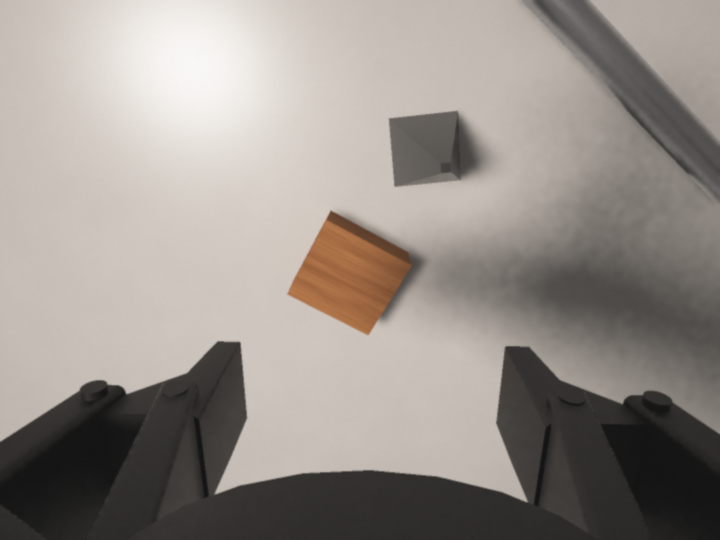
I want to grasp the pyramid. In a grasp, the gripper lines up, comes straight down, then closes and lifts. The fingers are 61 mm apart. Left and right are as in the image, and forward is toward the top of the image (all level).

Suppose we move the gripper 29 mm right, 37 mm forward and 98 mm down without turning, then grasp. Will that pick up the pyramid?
Yes.
